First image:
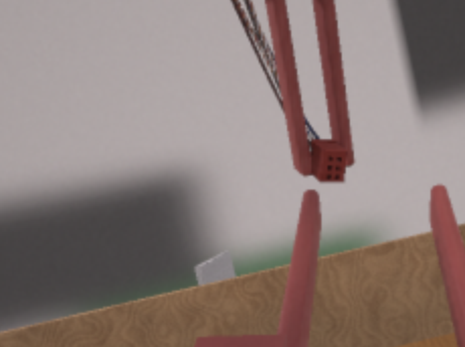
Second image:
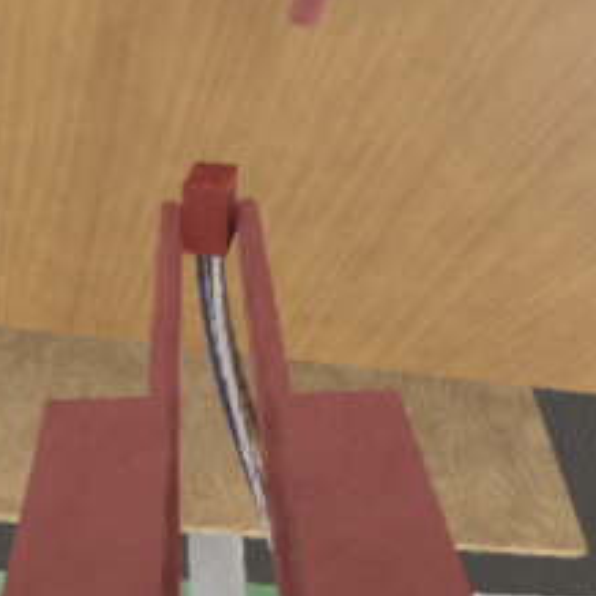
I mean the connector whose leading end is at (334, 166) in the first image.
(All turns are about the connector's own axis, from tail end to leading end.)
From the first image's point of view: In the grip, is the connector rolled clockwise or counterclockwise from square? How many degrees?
clockwise, 14 deg
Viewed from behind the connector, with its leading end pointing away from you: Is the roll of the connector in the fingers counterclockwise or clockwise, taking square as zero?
counterclockwise
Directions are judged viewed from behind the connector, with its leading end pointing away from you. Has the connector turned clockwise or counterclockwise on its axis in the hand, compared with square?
counterclockwise
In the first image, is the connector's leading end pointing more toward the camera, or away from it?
toward
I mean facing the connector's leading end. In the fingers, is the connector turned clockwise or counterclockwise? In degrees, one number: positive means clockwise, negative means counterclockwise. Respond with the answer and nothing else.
14
